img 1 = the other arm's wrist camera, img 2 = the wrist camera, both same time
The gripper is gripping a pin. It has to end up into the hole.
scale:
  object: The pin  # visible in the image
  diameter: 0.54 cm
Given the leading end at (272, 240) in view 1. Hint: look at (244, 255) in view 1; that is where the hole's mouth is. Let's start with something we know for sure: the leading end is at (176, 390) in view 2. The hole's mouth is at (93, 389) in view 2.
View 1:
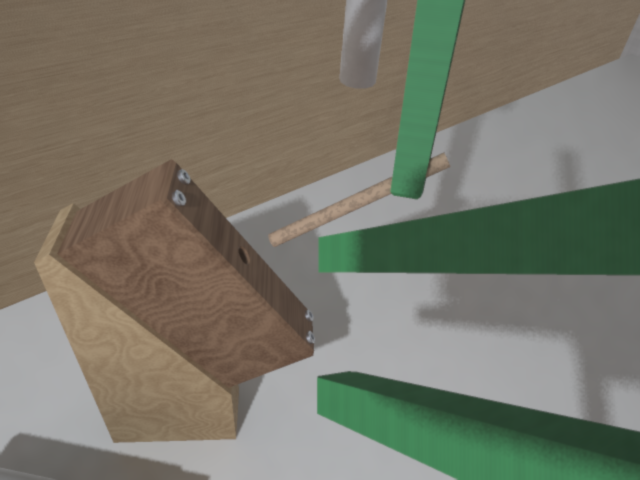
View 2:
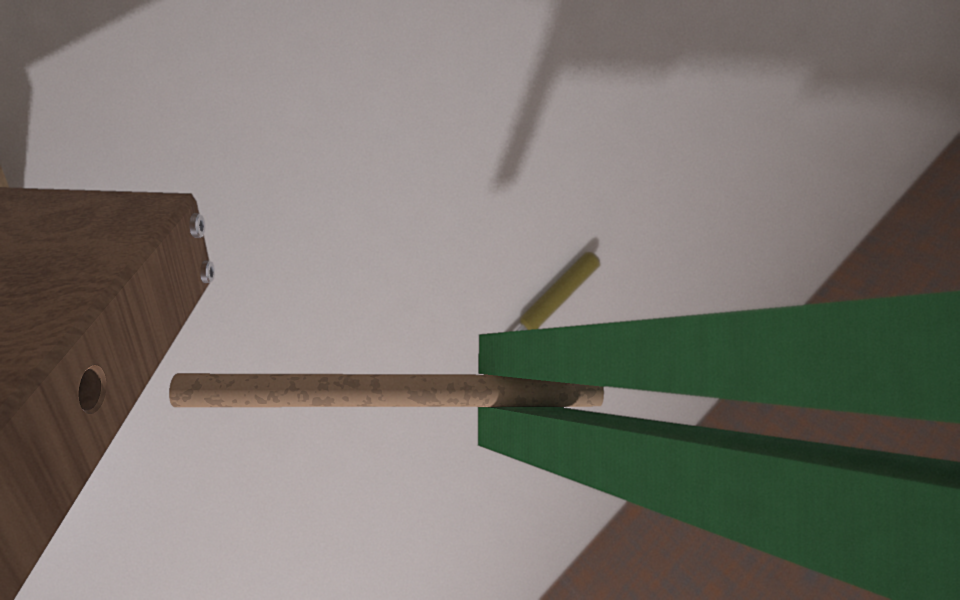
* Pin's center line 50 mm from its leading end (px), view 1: (394, 183)
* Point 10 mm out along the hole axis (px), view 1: (266, 245)
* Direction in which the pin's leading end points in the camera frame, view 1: [-0.88, 0.39, 0.28]
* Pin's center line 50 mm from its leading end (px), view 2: (486, 390)
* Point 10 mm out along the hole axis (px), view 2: (158, 389)
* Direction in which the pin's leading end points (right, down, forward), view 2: [-1.00, -0.02, -0.09]
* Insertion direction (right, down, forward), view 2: [-1.00, -0.02, -0.09]
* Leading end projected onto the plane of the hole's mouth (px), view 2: (90, 390)
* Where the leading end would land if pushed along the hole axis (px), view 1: (243, 253)

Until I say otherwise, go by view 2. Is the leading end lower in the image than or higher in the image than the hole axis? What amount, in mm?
0 mm

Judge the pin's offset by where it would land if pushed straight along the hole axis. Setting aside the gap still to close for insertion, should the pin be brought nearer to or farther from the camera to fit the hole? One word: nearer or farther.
farther
